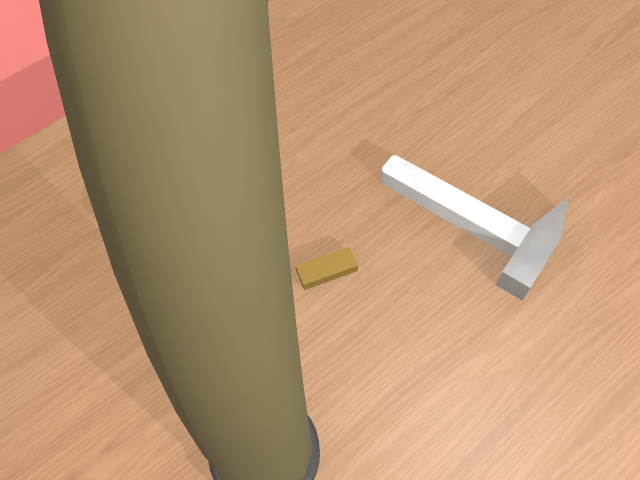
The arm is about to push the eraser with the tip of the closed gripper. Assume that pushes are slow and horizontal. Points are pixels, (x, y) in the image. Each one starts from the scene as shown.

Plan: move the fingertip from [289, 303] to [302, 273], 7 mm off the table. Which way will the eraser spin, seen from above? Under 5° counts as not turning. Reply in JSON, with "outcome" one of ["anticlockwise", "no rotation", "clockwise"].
{"outcome": "clockwise"}

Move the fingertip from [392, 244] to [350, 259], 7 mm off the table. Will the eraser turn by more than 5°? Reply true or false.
false

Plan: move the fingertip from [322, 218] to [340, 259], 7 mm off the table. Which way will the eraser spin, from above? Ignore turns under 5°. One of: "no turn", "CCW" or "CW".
CW
